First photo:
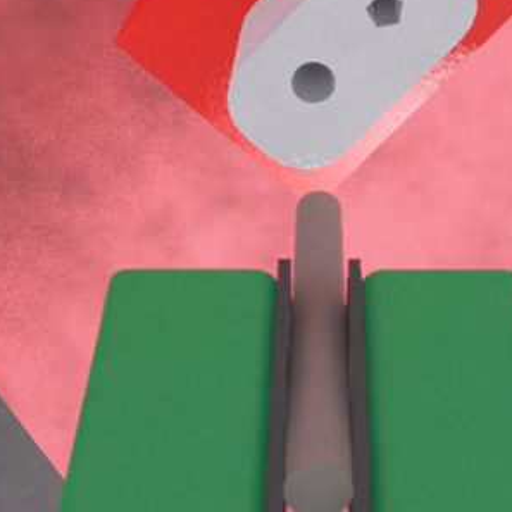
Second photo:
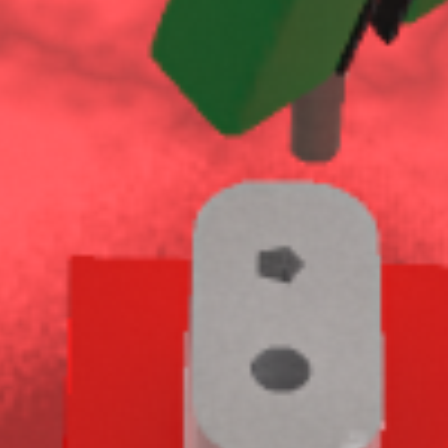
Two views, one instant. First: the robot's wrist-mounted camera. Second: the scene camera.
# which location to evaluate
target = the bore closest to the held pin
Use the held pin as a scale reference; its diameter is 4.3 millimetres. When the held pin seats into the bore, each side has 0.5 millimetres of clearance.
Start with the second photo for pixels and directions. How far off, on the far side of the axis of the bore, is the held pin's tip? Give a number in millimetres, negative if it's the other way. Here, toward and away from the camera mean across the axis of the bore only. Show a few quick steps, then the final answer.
The second photo: tip at (314, 145), bore at (281, 369)
The first photo: tip at (318, 211), bore at (313, 82)
Let g be the gap along the axis, d the offset away from the second photo's camera, and s the offset to the right in the second photo
s ≈ 1.2 mm
In the second photo it looks 19.0 mm out along the axis: 0.64 g + 0.77 d = 19.0
In the first photo it looks 11.9 mm out along the axis: 0.37 g - 0.64 d + 0.67 s = 11.9
Solving: g = 29.8 mm, d = -0.1 mm
Final answer: -0.1
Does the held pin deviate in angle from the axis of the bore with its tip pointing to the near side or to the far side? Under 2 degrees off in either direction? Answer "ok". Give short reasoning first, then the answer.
If it were straight, the held pin would be seen about 42° from end-on
It's seen about 42° from end-on
Its back end leans 42 - 42 = 0°
Final answer: ok
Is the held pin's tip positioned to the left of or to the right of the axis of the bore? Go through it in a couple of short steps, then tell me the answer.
Tip at (314, 145), bore at (281, 369)
Gap along the axis ≈ 29.8 mm
Pushed straight in, it lands at (294, 372)
Its miss has a component of 13.9 px right
Scale that way ≈ 11.36 px/mm
Offset = 13.9 / 11.36 = 1.2 mm
Final answer: Right
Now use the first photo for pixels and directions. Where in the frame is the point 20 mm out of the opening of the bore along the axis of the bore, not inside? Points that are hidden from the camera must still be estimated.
(312, 155)
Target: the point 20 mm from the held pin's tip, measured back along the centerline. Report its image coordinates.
(318, 338)
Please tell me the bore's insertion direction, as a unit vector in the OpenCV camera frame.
[-0.03, -0.29, 0.96]
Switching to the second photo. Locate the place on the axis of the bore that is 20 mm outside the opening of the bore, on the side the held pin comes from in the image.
(293, 219)
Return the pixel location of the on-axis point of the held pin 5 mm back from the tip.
(317, 104)
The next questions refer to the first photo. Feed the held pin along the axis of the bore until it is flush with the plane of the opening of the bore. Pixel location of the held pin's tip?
(319, 90)
